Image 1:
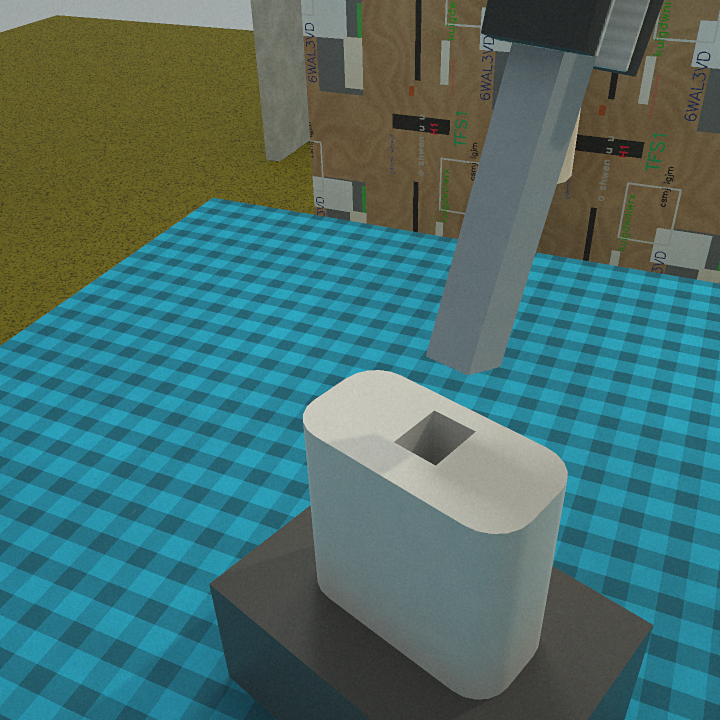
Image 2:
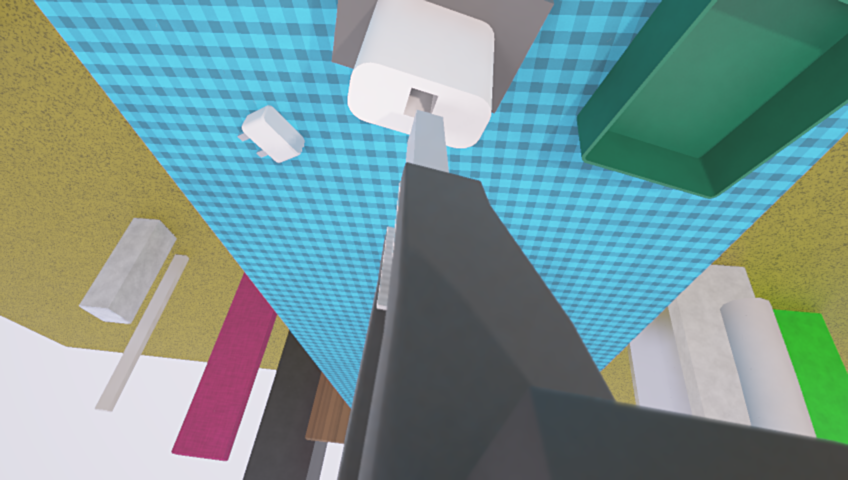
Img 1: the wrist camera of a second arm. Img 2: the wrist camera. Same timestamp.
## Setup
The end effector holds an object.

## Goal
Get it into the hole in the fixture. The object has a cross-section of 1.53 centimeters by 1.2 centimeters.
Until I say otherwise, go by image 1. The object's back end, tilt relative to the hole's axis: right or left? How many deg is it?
right, 13 deg

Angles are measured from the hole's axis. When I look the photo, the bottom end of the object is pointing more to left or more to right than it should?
left

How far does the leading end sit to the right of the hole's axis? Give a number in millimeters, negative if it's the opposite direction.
6

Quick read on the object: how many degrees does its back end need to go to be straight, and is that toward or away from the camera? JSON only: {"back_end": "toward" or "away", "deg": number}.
{"back_end": "toward", "deg": 18}

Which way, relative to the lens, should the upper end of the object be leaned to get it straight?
Toward the lens

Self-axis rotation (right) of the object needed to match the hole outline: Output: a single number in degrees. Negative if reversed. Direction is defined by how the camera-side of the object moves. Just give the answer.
-2

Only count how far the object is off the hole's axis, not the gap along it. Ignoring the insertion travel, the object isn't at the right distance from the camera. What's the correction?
Bring it closer to the camera.

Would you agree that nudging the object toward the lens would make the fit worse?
No
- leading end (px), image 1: [463, 362]
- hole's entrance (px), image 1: [435, 436]
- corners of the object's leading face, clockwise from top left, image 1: [425, 356], [459, 349], [500, 367], [468, 376]
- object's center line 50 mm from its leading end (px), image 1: [525, 151]
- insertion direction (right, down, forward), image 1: [0.03, 0.81, 0.58]
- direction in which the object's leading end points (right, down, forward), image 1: [-0.23, 0.92, 0.32]
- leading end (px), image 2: [425, 129]
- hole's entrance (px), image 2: [420, 105]
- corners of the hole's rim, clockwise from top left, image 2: [411, 87], [438, 95], [428, 122], [402, 114]
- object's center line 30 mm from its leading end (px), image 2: [425, 157]
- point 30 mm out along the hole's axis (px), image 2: [412, 149]
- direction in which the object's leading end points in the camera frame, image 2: [0.00, -0.58, 0.82]
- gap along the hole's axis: 22 mm
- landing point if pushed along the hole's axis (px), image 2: [430, 98]
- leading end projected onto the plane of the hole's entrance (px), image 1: [459, 431]
